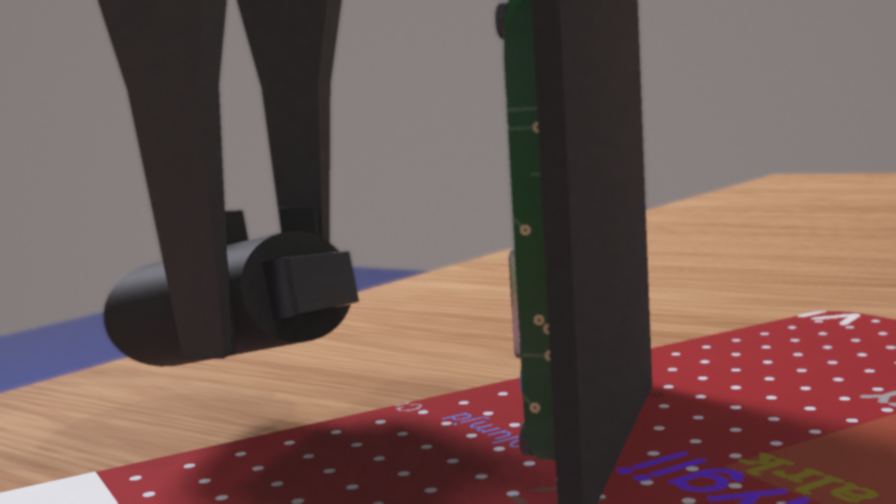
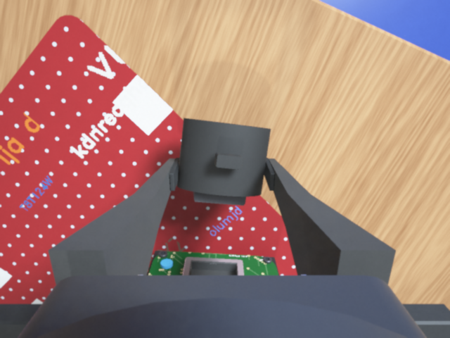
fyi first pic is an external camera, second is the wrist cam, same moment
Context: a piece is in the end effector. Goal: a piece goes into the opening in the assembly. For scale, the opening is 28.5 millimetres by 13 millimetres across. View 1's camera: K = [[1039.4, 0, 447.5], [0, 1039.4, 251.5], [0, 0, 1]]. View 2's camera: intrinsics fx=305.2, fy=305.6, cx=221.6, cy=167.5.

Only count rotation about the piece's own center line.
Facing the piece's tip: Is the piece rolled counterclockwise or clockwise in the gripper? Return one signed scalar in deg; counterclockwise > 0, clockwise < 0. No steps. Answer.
-8
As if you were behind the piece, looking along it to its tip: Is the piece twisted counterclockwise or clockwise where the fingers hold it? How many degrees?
Counterclockwise, 8°
